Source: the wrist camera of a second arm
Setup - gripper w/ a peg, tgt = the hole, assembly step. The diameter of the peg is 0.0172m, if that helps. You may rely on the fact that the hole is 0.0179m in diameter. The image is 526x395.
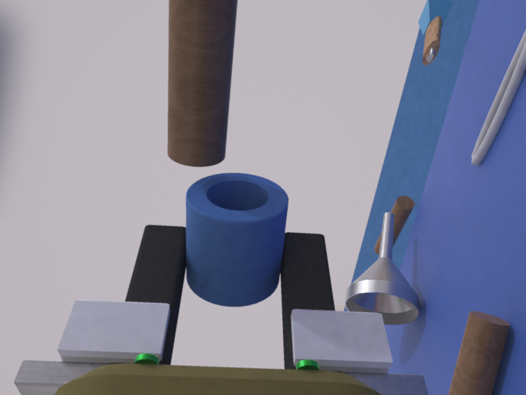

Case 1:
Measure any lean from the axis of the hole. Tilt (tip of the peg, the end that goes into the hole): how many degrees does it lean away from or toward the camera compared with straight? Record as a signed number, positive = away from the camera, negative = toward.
2°

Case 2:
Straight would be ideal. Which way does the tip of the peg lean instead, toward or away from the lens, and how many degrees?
Away from the lens, 2°

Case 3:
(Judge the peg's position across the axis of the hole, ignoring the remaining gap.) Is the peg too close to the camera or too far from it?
Too far

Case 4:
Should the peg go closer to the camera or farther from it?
Closer

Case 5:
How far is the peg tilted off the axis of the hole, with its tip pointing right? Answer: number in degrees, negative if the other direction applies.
-2

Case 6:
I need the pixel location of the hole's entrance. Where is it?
[237, 194]

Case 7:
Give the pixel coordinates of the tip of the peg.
[196, 153]

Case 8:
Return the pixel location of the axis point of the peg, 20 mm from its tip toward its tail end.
[199, 88]

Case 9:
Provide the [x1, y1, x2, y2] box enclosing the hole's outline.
[206, 180, 268, 210]

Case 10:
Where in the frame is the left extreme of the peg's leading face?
[167, 151]

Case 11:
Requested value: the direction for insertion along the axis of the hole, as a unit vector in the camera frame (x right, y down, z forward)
[-0.08, 0.87, 0.48]

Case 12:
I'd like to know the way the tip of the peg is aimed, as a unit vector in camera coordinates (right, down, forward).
[-0.11, 0.86, 0.50]

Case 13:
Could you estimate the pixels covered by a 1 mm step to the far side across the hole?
1.7

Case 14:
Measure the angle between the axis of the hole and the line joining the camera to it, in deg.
61

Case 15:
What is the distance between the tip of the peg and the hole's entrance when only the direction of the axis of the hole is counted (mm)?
6.9

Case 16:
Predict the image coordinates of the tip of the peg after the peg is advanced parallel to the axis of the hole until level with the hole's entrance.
[196, 174]

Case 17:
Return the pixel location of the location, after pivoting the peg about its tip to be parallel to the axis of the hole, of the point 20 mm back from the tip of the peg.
[197, 87]
